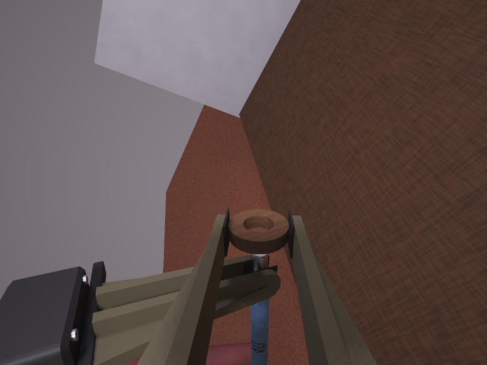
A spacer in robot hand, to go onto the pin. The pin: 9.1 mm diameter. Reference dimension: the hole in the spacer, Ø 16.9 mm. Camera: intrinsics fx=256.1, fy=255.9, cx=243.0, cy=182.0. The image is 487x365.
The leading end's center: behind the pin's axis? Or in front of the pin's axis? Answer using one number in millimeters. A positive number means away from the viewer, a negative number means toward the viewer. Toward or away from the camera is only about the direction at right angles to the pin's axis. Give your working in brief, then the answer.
Leading end at (258, 235), pin at (260, 252)
Gap along the axis ≈ 15.7 mm
Pushed straight on, it lands at (258, 258)
Its miss has a component of 6.0 px toward the viewer
Scale that way ≈ 1.1 px/mm
Offset = 6.0 / 1.1 = 5.5 mm
Answer: -5.5
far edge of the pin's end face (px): (260, 248)
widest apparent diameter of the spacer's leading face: 59 px
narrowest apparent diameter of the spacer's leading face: 34 px
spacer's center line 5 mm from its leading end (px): (258, 228)
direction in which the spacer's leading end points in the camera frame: [0.02, 0.92, 0.39]
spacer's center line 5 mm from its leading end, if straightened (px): (258, 228)
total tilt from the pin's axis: 0 degrees
